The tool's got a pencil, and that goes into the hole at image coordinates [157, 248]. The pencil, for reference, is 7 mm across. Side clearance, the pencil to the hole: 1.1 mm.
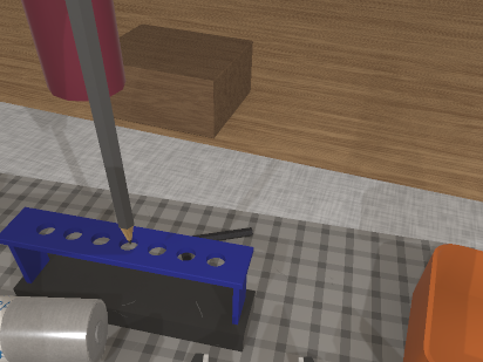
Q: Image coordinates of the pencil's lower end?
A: [130, 243]
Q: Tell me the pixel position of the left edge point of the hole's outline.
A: [147, 250]
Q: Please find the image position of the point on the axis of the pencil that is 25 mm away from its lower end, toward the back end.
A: [120, 199]
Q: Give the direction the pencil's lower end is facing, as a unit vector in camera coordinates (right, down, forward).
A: [-0.07, 0.61, 0.79]
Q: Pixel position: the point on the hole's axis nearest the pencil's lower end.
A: [152, 216]
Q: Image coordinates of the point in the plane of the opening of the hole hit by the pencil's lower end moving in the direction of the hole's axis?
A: [137, 275]
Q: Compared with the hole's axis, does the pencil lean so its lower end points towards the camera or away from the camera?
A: away
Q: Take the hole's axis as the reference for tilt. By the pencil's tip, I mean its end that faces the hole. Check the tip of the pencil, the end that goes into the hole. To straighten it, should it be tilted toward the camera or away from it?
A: Toward the camera
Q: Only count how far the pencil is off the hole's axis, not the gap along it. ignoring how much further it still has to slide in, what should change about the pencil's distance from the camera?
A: make it farther
